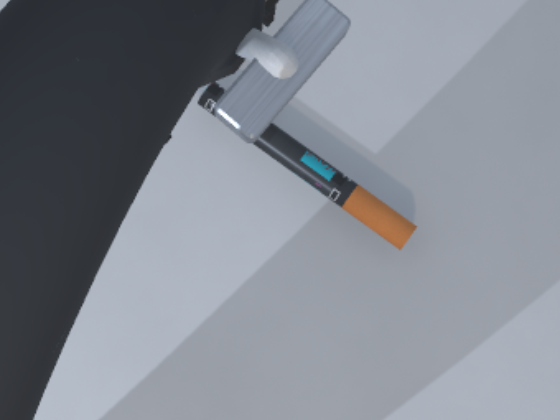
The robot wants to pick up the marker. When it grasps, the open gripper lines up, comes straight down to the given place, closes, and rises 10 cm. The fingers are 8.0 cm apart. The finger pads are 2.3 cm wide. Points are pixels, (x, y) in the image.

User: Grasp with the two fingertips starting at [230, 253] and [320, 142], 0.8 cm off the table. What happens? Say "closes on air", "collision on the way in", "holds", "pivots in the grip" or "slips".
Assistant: holds
